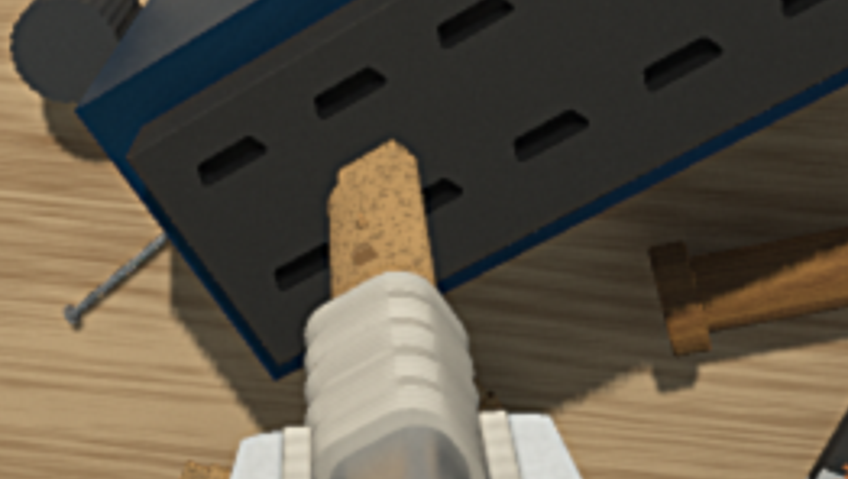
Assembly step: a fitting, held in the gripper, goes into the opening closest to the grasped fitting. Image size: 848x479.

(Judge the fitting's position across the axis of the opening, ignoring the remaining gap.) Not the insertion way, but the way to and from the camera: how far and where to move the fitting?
2.3 mm closer to the camera
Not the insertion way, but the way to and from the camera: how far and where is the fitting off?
2.3 mm too far from the camera
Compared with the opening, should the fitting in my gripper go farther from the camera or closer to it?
It should go closer to the camera.
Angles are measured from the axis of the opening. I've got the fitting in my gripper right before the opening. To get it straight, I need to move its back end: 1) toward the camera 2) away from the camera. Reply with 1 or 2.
1
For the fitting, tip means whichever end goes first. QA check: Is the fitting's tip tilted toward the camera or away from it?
The tip is tilted 2° toward the camera.
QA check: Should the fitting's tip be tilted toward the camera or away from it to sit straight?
The tip should be tilted 2° away from the camera.
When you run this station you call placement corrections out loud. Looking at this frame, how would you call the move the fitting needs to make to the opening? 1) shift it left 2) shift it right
1
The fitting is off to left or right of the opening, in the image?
Right
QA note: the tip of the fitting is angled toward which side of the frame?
Left
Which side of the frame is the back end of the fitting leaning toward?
Right
